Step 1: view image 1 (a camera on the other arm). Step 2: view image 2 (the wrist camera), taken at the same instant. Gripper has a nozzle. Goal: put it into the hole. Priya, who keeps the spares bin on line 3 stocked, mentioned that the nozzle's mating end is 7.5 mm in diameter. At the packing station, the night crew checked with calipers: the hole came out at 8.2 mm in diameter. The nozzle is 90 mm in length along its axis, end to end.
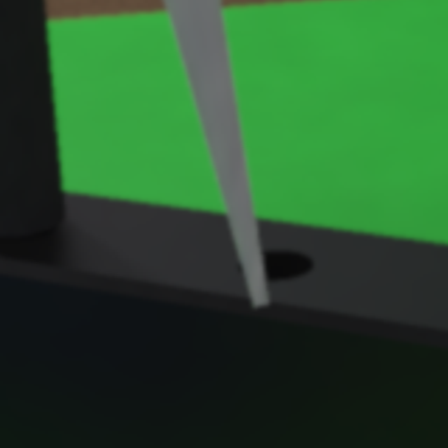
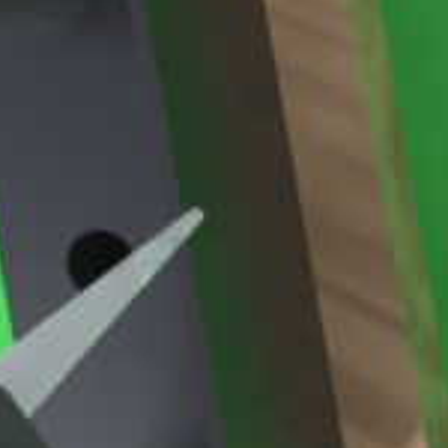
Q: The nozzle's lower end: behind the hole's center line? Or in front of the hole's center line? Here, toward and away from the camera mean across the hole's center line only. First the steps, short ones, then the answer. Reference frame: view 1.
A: View 1: leading end at (261, 304), hole at (276, 265)
View 2: leading end at (197, 213), hole at (100, 264)
Let g be the gap along the axis, d the offset away from view 1's camera, and s the offset to the right in view 1
s ≈ -1.7 mm
In view 1 it looks -3.9 mm out along the axis: 0.92 g + 0.4 d = -3.9
In view 2 it looks -11.5 mm out along the axis: 0.39 g + 0.89 d + 0.22 s = -11.5
Solving: g = 1.5 mm, d = -13.1 mm
Final answer: In front
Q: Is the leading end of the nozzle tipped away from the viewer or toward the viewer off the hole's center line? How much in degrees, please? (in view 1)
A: 24° toward
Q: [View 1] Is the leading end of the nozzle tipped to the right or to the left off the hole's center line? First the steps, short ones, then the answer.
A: Leading end at (261, 304)
20 mm back along its center line: (218, 111)
If it were straight, that would be at (252, 116)
The difference has a component of 35.7 px to the left
At about 10.14 px/mm, that's 35.7 / 10.14 = 3.5 mm
Its back end leans asin(3.5 / 20) = 10° that way, so its leading end points to the right
Final answer: Right
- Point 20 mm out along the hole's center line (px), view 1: (268, 88)
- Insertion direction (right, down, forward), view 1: [0.07, 0.91, 0.42]
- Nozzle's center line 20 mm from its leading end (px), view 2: (97, 306)
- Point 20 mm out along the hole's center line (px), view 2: (28, 291)
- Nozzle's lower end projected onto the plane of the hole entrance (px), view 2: (201, 212)
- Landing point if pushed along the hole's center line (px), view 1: (262, 317)
